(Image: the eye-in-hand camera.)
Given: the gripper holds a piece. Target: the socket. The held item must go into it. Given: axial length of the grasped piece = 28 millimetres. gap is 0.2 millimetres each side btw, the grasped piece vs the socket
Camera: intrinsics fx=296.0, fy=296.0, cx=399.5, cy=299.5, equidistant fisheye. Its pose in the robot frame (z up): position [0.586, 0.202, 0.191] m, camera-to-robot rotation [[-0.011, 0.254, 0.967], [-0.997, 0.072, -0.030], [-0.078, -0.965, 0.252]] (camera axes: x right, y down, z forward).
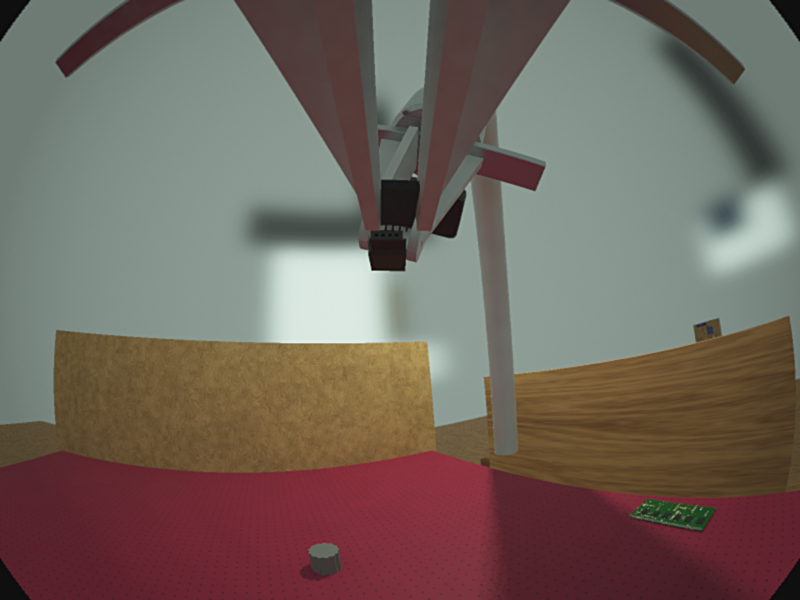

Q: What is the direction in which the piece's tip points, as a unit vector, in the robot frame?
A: [1.00, 0.05, -0.01]
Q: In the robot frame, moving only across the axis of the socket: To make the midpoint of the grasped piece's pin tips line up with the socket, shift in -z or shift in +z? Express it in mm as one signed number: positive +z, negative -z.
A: 0.2
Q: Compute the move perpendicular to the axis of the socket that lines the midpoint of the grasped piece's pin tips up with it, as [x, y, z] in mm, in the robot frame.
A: [0.0, 3.6, 0.2]
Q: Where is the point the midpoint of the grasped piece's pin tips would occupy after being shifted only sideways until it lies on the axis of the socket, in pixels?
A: [386, 230]
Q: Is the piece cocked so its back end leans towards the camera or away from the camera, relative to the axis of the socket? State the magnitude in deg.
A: 3° towards
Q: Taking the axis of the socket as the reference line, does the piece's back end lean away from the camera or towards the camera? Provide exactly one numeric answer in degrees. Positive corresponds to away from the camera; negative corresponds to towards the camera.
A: -3
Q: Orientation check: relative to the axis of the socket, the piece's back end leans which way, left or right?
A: right
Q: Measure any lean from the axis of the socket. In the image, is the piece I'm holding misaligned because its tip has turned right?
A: No
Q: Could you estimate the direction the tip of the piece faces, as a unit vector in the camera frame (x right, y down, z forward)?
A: [-0.06, 0.26, 0.96]
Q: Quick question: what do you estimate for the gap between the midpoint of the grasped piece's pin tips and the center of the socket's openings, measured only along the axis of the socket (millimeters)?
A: 3.1
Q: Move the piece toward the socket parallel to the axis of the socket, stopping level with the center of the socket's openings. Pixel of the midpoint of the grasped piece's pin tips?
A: [396, 234]
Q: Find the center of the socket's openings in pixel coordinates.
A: [386, 234]
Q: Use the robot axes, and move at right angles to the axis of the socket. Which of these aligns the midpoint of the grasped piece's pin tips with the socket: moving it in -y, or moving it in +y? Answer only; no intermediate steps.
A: +y
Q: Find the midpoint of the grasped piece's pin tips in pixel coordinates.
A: [396, 230]
